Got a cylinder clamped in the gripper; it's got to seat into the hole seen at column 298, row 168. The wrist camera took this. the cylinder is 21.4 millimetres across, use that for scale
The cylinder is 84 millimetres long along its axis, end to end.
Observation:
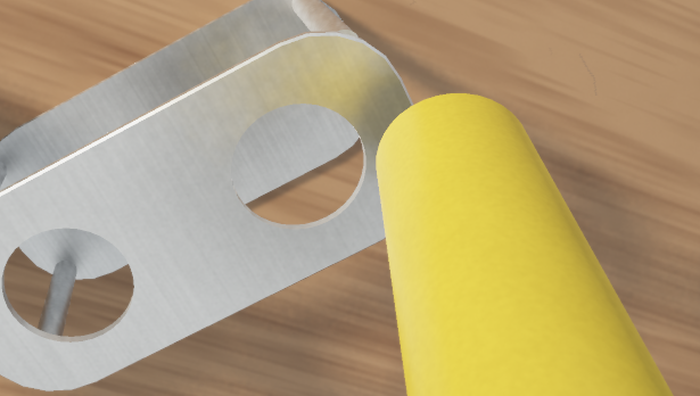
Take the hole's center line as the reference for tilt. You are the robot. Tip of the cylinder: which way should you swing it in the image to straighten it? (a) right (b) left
b
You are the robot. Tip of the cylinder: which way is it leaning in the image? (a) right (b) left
a
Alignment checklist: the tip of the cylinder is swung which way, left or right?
right
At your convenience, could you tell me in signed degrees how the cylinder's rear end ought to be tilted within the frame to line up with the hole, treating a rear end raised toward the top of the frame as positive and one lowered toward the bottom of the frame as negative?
+6°
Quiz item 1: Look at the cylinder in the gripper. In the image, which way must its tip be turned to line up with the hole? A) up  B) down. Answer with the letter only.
B
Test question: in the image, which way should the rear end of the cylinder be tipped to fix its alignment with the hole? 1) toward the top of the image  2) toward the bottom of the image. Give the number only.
1
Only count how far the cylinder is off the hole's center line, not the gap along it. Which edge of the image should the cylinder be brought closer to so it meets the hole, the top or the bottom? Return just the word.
bottom
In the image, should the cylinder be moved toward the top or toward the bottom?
Bottom
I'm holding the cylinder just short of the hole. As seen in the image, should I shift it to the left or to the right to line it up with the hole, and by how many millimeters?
To the left, 20.4 mm
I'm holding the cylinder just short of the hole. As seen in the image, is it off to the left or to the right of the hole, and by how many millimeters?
To the right, 20.4 mm
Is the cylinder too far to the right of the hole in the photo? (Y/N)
Y
